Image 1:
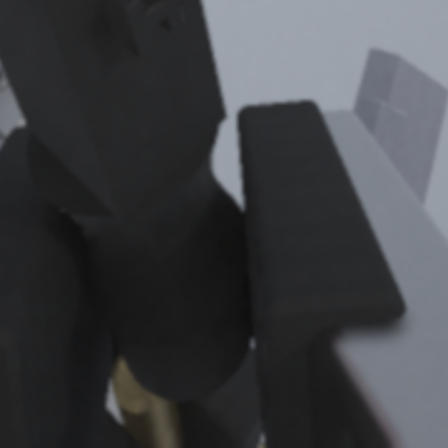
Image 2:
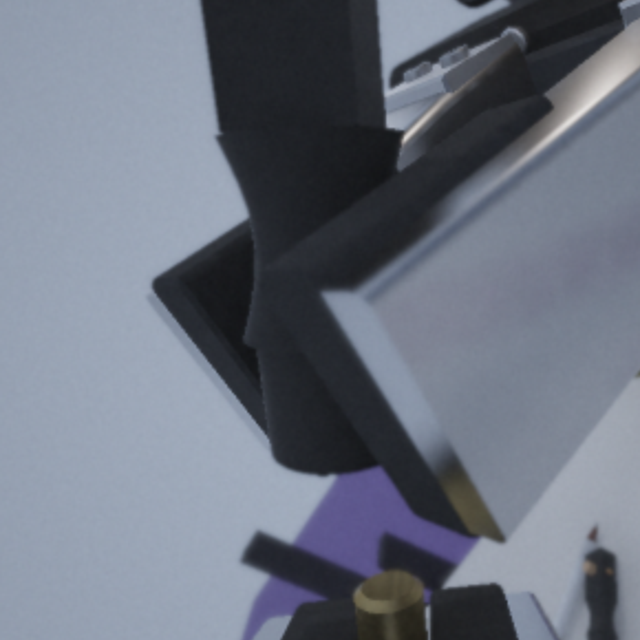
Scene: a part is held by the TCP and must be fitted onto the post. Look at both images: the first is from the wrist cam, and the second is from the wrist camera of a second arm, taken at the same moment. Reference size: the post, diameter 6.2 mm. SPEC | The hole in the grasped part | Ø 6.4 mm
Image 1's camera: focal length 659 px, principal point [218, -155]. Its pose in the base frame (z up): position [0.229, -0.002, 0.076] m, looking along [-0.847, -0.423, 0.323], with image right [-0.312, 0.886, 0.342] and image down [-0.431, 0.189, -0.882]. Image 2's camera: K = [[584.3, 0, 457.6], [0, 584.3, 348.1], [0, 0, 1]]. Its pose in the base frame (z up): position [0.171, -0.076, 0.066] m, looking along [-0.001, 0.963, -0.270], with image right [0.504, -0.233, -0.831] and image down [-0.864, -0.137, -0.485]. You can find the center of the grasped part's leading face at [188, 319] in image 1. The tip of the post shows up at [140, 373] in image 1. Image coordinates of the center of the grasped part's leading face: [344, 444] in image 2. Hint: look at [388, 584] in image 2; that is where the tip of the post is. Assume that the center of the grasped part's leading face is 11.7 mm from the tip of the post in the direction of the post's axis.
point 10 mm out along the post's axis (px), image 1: [128, 325]
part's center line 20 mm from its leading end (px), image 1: [144, 183]
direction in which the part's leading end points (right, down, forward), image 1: [0.16, 0.88, 0.45]
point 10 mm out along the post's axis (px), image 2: [377, 477]
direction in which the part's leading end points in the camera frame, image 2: [0.04, 0.96, 0.27]
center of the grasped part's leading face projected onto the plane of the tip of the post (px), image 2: [357, 559]
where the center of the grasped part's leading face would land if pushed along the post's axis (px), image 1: [196, 376]

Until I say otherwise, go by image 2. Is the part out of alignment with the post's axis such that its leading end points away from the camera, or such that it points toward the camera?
away

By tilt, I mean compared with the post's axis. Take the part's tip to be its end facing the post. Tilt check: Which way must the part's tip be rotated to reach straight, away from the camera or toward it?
The tip must be rotated 6° toward the camera.

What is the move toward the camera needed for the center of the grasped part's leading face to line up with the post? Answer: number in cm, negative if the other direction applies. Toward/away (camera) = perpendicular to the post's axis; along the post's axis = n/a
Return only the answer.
0.54

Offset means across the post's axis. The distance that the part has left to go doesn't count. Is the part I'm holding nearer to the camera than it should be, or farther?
It's farther than it should be.
